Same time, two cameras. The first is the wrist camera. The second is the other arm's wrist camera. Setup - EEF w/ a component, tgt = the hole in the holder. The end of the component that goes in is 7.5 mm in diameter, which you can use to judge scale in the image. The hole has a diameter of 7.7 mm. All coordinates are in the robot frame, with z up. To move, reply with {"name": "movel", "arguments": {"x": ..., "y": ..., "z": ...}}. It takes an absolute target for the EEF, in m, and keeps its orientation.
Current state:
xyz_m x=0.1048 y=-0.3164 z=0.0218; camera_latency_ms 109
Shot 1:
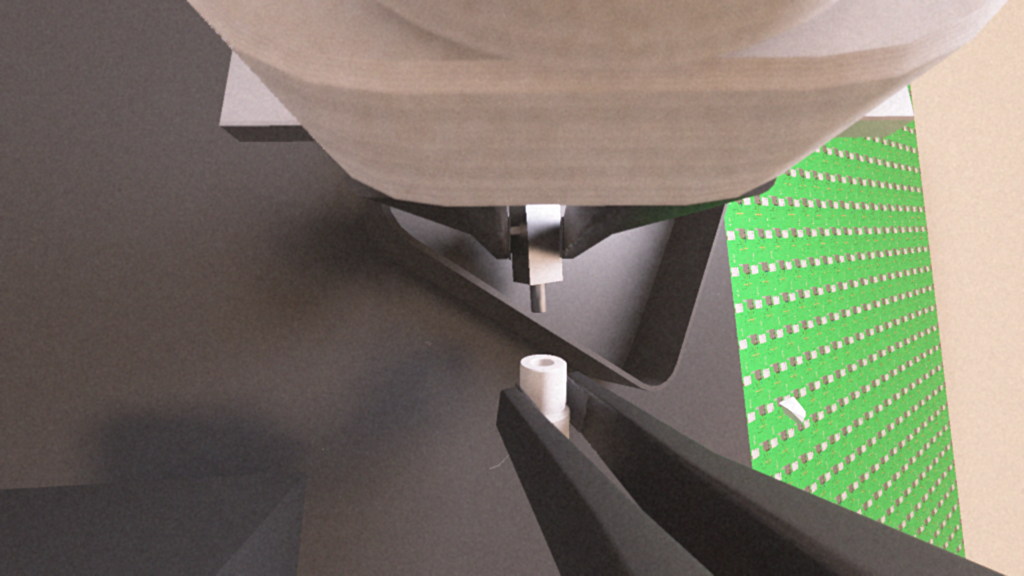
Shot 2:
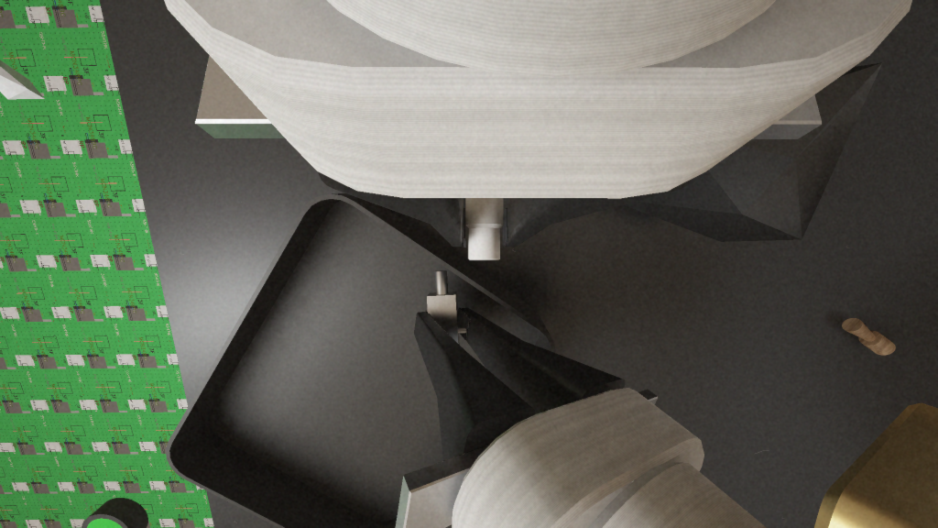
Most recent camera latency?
109 ms

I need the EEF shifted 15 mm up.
{"name": "movel", "arguments": {"x": 0.1048, "y": -0.3164, "z": 0.0368}}
